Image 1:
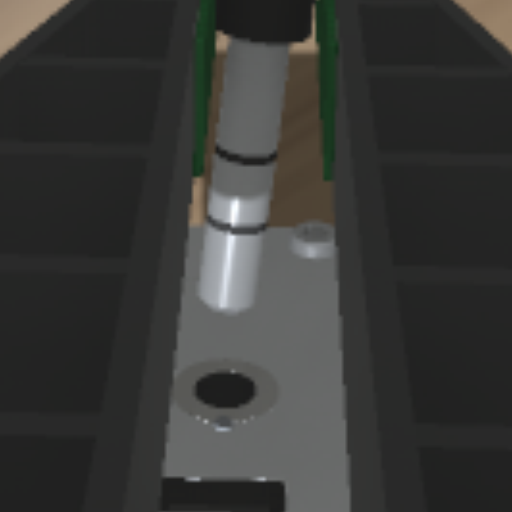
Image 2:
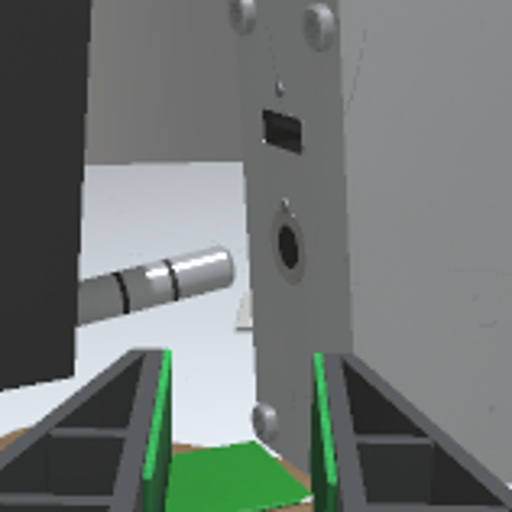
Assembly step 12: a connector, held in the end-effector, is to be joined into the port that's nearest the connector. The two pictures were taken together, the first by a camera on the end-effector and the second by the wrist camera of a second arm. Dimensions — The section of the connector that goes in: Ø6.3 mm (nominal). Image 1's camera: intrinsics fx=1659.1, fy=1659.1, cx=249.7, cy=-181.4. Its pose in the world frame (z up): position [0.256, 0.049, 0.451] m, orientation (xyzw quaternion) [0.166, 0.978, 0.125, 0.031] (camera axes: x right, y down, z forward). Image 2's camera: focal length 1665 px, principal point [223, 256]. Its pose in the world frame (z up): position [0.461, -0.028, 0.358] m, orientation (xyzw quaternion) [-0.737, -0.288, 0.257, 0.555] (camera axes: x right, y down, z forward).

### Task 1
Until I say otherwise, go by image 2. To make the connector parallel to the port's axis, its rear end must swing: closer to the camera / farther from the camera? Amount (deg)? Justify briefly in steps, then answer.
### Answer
If it were straight, the connector would be seen about 67° from end-on
It's seen about 75° from end-on
Its rear end leans 75 - 67 = 8° farther from the camera, so its tip points closer to the camera
Answer: 8° closer
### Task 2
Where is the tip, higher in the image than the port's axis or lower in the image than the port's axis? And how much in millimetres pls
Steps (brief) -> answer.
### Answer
Tip at [230, 264], port at [288, 246]
Gap along the axis ≈ 9.6 mm
Pushed straight in, it lands at [288, 254]
Its miss has a component of 7.5 px down in the image
Scale that way ≈ 6.73 px/mm
Offset = 7.5 / 6.73 = 1.1 mm
Answer: 1.1 mm lower
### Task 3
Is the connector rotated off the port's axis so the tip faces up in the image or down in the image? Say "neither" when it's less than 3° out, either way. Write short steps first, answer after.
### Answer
Tip at [230, 264]
20 mm back along its center line: [100, 298]
If it were straight, that would be at [102, 286]
The difference has a component of 11.2 px down in the image
At about 7.02 px/mm, that's 11.2 / 7.02 = 1.6 mm
Its rear end leans asin(1.6 / 20) = 5° that way, so its tip points up in the image
Answer: Up
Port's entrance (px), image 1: [225, 390]
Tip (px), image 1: [226, 303]
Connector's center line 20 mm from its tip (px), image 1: [249, 122]
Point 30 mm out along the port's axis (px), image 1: [230, 129]
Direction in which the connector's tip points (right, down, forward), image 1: [-0.12, 0.98, 0.15]
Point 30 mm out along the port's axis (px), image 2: [98, 279]
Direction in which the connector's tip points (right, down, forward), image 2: [0.93, -0.24, 0.26]
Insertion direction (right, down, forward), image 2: [0.91, -0.16, 0.38]
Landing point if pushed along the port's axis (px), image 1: [225, 383]
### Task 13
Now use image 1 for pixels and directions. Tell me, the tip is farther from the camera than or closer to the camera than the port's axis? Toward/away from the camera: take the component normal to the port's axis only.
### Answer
Farther
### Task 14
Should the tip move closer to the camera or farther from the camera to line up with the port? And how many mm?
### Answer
1.2 mm closer
